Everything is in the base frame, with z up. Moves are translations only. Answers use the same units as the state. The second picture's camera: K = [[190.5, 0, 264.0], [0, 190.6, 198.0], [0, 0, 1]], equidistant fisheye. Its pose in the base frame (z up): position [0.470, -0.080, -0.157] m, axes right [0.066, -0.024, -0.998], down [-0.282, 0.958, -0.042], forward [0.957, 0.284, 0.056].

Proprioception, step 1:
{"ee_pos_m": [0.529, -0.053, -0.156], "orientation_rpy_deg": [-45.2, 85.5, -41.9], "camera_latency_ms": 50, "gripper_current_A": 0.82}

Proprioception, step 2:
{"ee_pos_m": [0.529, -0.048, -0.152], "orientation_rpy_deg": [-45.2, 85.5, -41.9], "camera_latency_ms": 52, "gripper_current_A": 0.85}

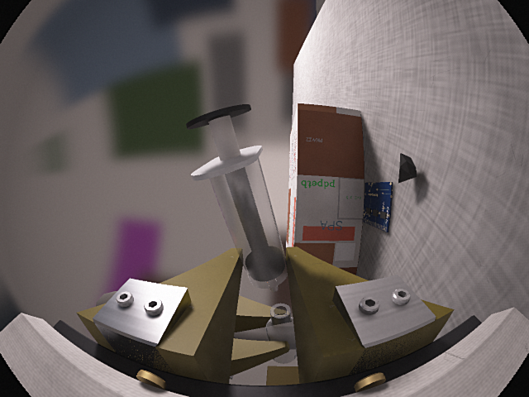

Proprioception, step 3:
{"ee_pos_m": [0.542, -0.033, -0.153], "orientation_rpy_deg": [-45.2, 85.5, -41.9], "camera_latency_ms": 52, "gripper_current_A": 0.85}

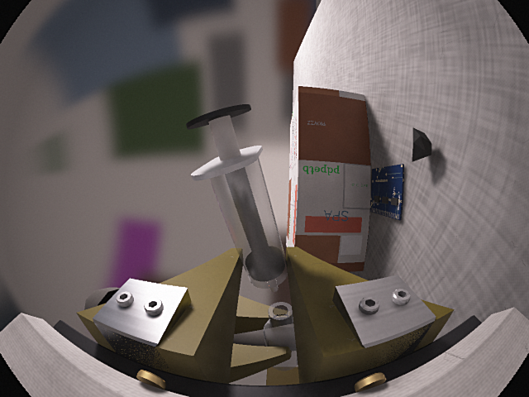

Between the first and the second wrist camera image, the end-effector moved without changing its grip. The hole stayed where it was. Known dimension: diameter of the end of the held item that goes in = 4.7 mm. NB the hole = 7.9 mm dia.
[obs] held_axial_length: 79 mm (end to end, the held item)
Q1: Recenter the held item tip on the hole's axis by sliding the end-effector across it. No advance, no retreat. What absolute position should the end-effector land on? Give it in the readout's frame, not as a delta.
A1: [0.539, -0.033, -0.155]
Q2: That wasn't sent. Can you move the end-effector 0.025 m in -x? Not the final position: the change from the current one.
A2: [-0.025, 0.000, 0.000]
